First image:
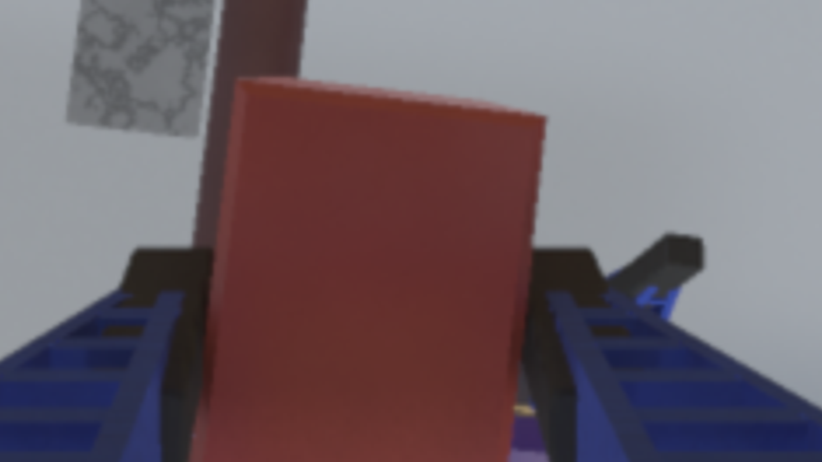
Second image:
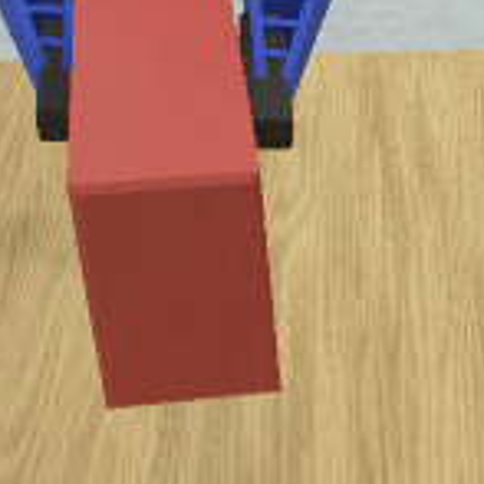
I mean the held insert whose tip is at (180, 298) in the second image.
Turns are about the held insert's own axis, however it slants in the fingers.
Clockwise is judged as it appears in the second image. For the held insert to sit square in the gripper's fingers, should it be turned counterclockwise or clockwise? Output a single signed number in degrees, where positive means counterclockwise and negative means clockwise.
-7
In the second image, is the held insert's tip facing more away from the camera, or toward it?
Toward
